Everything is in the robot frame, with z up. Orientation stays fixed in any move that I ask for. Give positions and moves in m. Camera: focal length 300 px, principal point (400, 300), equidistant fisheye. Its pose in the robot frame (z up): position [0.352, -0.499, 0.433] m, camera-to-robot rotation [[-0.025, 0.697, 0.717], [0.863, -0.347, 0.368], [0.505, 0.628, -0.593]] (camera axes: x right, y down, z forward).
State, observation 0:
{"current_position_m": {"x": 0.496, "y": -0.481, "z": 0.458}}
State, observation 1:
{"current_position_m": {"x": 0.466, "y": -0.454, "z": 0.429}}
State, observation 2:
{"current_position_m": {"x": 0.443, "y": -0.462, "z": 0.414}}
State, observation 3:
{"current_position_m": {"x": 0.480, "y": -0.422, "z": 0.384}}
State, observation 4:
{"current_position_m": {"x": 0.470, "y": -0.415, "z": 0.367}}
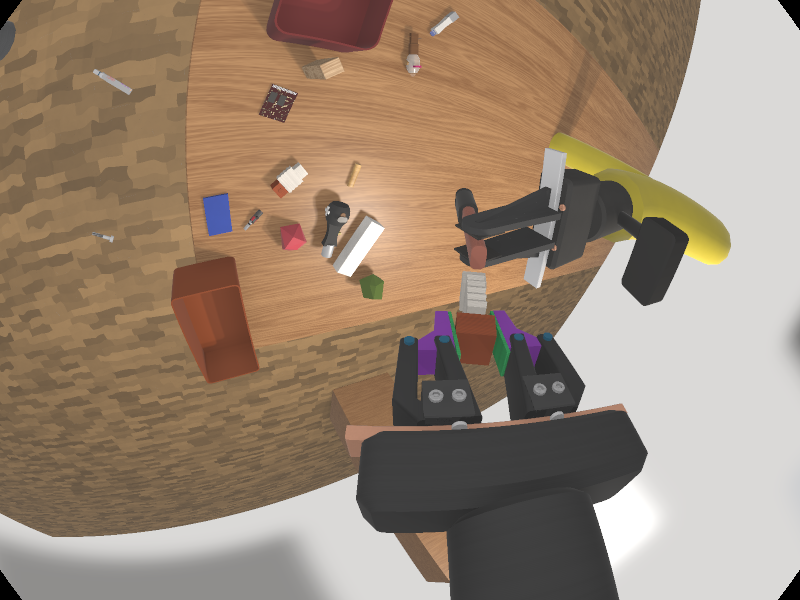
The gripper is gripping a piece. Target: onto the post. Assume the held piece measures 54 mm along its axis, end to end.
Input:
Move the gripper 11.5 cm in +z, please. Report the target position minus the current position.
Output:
{"x": 0.000, "y": 0.000, "z": 0.115}
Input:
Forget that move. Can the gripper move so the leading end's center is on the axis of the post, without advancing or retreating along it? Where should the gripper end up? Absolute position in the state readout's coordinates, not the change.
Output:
{"x": 0.451, "y": -0.413, "z": 0.365}
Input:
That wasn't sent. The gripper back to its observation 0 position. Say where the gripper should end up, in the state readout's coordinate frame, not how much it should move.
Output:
{"x": 0.496, "y": -0.481, "z": 0.458}
